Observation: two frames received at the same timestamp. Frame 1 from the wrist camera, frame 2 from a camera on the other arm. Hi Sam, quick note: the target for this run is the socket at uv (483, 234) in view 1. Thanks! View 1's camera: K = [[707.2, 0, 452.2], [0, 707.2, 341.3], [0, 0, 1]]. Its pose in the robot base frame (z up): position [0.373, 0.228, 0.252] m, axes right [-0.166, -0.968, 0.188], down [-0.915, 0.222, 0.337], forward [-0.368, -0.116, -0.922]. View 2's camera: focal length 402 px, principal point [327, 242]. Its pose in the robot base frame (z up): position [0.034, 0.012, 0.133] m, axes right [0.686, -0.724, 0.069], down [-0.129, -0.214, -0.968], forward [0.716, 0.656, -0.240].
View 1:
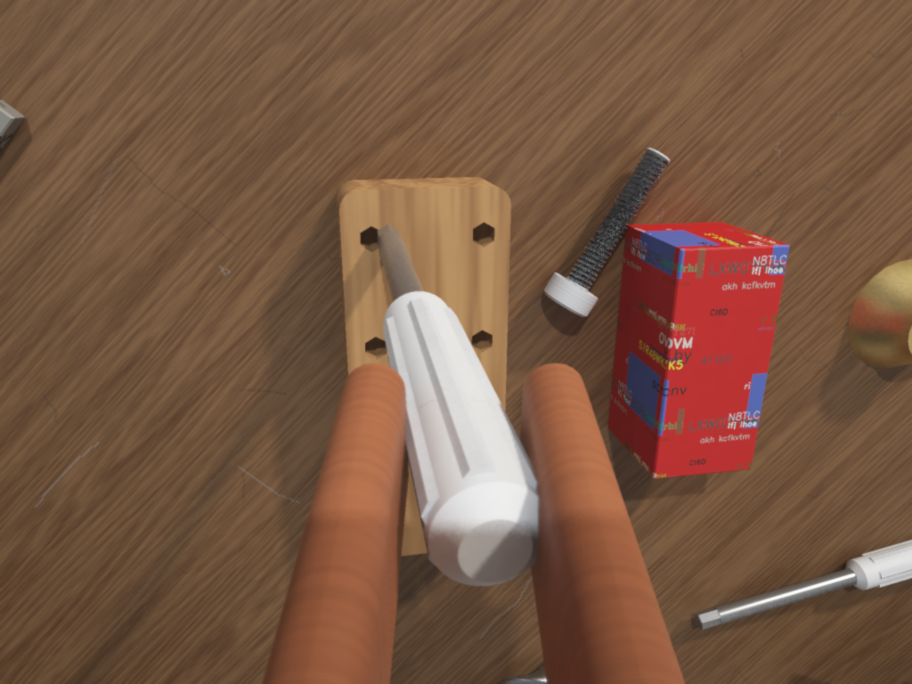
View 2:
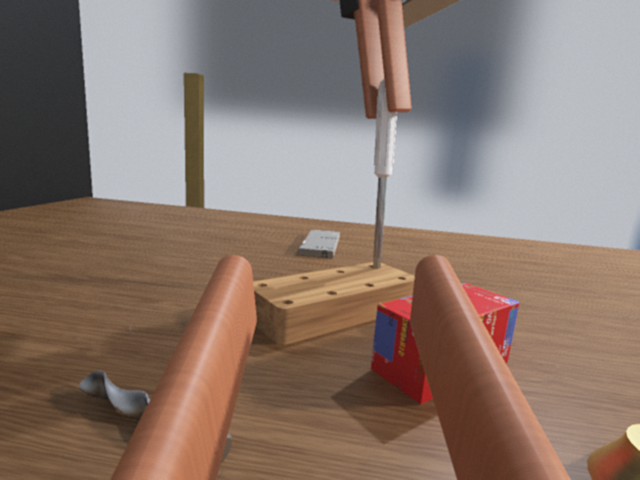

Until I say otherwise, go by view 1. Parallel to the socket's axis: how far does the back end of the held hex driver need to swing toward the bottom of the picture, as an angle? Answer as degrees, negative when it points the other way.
-1
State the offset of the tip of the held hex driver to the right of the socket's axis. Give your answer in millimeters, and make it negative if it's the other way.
-31.9
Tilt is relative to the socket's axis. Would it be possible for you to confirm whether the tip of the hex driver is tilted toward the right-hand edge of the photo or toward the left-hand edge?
It is tilted toward the right-hand edge.
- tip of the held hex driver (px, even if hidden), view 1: [387, 236]
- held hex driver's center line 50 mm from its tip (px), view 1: [402, 279]
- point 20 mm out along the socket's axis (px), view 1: [498, 247]
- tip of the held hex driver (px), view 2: [376, 267]
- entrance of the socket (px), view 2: [402, 278]
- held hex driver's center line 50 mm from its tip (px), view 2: [380, 212]
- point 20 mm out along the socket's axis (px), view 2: [404, 255]
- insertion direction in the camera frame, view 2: [-0.07, 0.97, 0.24]
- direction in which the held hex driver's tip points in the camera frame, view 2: [-0.03, 0.97, 0.23]
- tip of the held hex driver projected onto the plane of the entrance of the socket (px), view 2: [376, 267]
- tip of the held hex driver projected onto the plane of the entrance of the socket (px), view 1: [387, 235]
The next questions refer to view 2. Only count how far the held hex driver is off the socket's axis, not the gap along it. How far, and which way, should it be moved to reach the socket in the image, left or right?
22.8 mm right
